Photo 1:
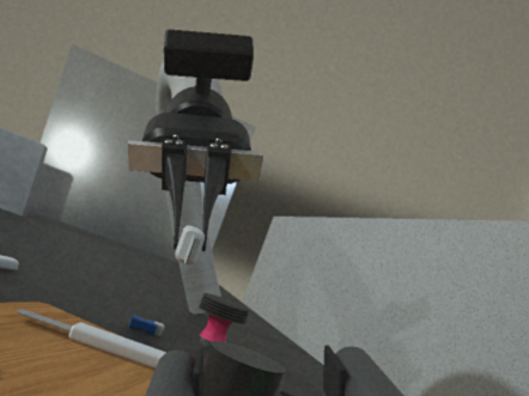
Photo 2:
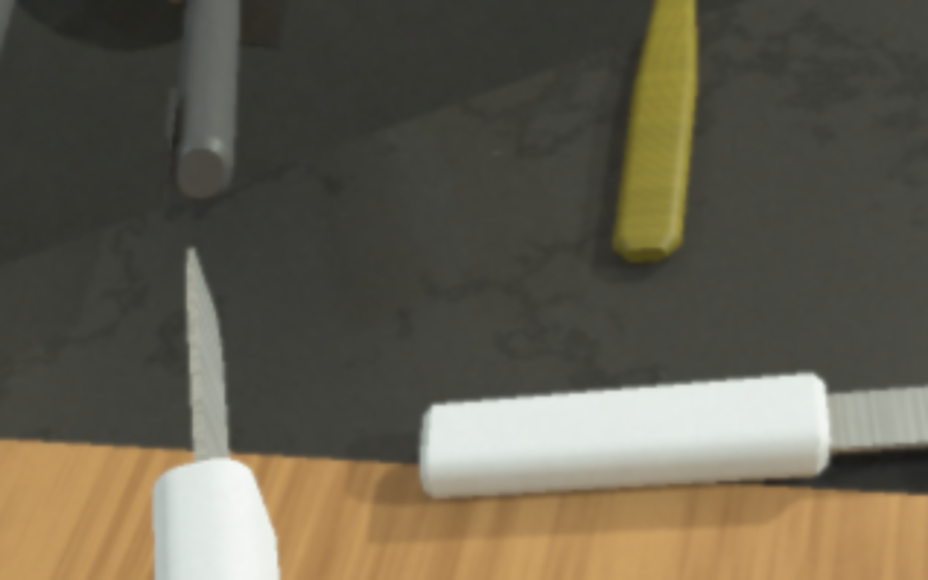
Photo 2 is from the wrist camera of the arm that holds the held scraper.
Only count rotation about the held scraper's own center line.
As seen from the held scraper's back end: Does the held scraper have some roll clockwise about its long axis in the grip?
No
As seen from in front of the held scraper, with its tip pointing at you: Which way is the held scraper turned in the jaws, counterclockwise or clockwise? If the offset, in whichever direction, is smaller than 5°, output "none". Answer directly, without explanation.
Clockwise
